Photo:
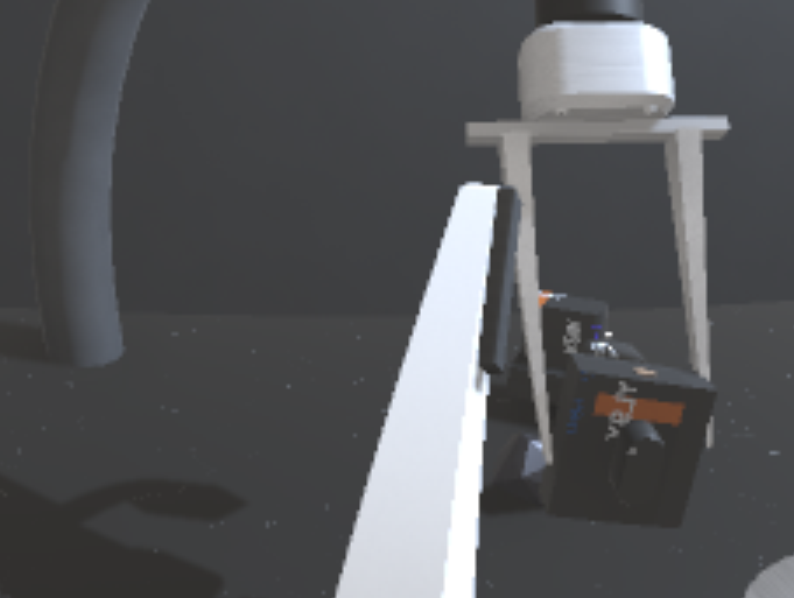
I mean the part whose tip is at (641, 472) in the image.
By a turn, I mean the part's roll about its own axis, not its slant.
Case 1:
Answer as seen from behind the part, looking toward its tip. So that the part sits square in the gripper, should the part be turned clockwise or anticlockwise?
clockwise

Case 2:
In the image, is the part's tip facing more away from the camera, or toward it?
toward
